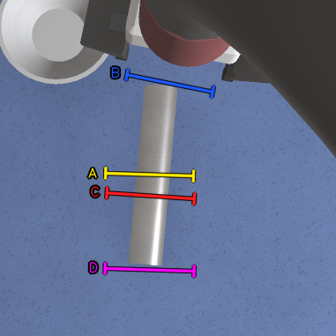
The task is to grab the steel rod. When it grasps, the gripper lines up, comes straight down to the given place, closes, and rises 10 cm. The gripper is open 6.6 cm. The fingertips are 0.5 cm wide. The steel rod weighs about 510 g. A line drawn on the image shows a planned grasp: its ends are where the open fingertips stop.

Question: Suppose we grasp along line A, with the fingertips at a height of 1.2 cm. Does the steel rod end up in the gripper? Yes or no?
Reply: Yes
